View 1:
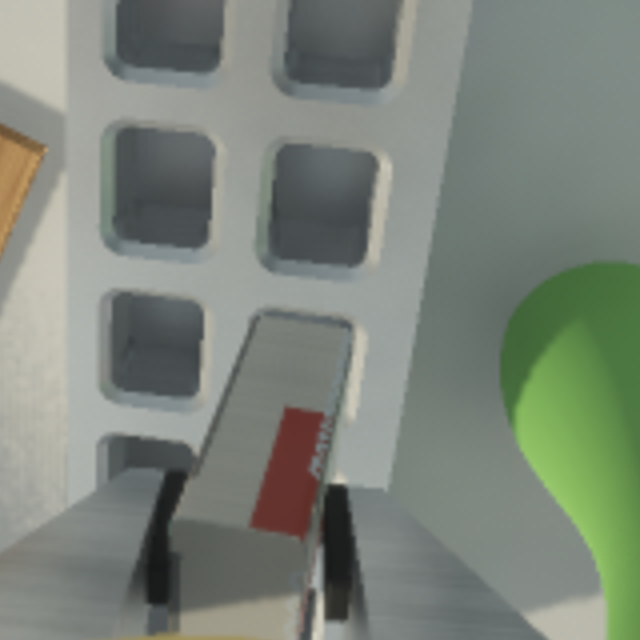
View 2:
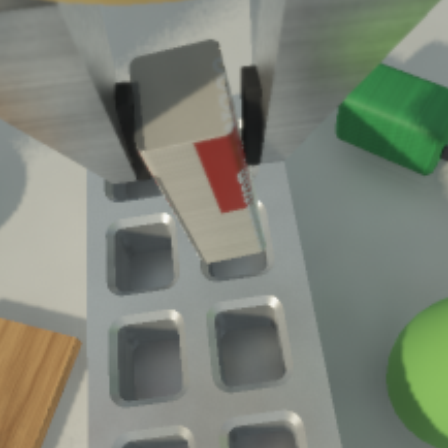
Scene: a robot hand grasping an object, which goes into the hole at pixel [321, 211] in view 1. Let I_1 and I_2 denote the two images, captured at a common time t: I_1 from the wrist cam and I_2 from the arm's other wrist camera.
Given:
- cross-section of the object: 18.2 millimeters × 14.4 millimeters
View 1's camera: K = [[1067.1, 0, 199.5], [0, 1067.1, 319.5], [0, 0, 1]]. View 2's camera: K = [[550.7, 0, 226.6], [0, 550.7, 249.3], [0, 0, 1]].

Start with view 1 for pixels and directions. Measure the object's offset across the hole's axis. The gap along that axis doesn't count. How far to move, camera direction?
12 mm toward the camera.
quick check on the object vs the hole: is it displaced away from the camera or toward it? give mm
away from the camera, 12 mm
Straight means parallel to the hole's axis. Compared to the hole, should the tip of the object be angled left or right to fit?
Left.
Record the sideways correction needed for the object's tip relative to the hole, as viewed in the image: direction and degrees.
Left, 5°
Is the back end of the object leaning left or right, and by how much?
Left, 5°
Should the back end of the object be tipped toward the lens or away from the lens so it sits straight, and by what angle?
Toward the lens, 2°
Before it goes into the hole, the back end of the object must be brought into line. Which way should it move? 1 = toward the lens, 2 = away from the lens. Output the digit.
1
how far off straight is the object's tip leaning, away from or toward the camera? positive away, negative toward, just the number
-2°
